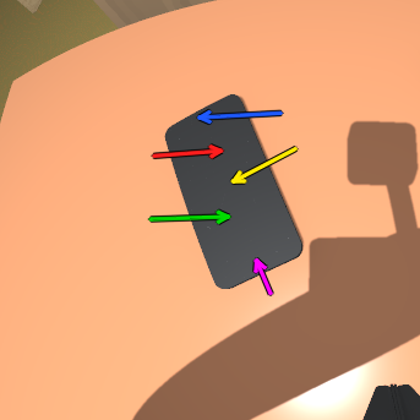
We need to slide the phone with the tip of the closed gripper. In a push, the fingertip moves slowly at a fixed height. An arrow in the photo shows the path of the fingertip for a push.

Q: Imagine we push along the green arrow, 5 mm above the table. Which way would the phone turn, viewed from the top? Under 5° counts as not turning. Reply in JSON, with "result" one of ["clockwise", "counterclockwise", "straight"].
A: {"result": "counterclockwise"}
